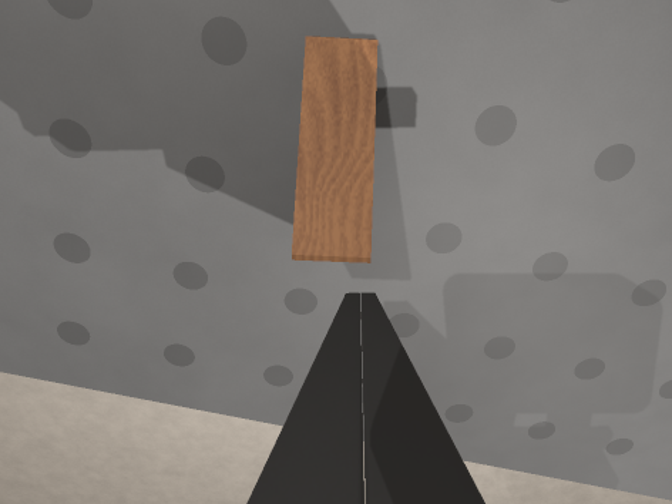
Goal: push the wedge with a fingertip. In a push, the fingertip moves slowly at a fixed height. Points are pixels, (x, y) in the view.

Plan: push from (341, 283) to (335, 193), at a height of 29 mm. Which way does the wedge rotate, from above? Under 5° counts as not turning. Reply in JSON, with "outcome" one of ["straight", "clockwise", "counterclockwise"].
{"outcome": "straight"}
